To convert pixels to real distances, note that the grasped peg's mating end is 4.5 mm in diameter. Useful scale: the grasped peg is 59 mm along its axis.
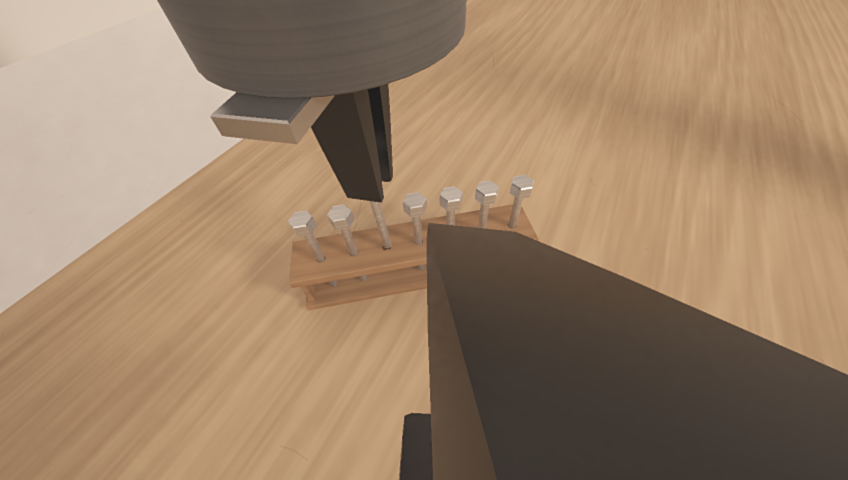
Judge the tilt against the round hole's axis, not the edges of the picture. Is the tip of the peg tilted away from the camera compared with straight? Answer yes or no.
no

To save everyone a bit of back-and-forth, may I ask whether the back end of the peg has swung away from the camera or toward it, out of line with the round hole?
Away

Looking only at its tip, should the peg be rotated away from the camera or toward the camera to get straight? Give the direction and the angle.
Away from the camera, 4°

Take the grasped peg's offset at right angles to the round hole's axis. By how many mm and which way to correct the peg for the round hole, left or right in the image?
1.0 mm left

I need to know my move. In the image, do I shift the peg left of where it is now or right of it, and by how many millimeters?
Left of it, 1.0 mm

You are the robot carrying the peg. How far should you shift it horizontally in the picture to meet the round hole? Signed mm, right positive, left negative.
-1.0 mm

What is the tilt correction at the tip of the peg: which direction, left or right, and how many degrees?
Left, 3°

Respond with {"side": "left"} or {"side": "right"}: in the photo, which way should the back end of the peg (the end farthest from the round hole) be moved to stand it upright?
{"side": "right"}
